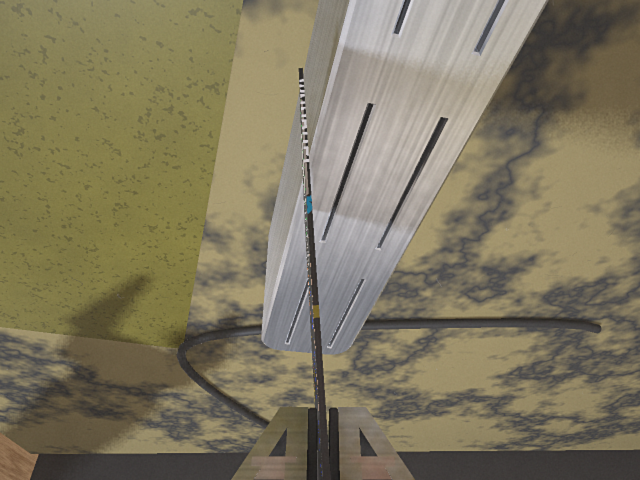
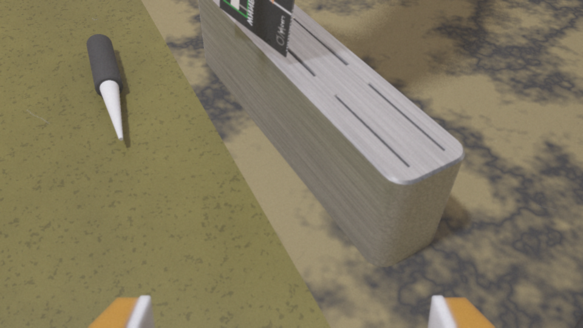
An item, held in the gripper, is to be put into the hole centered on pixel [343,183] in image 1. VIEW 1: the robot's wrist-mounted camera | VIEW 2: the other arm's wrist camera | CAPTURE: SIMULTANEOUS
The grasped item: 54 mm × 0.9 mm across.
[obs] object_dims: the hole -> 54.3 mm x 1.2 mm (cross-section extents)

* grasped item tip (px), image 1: [303, 158]
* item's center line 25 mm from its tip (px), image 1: [308, 237]
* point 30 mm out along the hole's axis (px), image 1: [349, 263]
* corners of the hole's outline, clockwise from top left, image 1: [367, 108], [372, 109], [325, 239], [322, 239]
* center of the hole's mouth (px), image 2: [287, 49]
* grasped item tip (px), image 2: [251, 31]
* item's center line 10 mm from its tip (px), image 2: [252, 14]
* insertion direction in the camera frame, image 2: [-0.02, 0.70, 0.72]
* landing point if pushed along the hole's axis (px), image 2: [252, 44]
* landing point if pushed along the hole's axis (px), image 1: [304, 138]

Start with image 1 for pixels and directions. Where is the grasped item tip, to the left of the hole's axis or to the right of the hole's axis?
left

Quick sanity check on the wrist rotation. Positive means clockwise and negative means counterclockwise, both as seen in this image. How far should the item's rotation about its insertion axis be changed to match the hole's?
13°

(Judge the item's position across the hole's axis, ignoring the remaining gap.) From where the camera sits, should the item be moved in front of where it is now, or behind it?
behind

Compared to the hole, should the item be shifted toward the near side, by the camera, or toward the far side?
Toward the far side, 16.6 mm.

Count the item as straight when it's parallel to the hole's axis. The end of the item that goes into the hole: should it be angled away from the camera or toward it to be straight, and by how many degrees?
Away from the camera, 6°

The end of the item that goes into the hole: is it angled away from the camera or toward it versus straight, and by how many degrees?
Toward the camera, 6°

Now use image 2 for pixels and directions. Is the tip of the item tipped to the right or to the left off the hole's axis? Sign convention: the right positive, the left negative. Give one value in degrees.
-6
